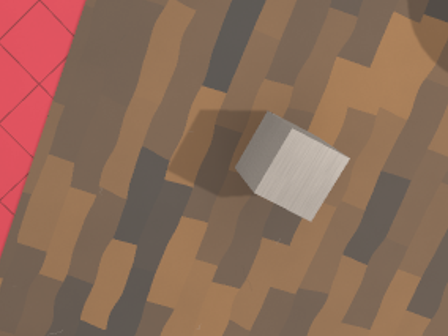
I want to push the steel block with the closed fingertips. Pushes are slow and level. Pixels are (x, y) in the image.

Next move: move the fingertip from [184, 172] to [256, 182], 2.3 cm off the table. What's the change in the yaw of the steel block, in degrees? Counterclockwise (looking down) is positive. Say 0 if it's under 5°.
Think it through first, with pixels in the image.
In the image, it goes mostly right.
The center of mass is at [288, 163].
The push's line passes below the center of mass.
Pushing right, below the center of mass, turns it counterclockwise.
Answer: 19
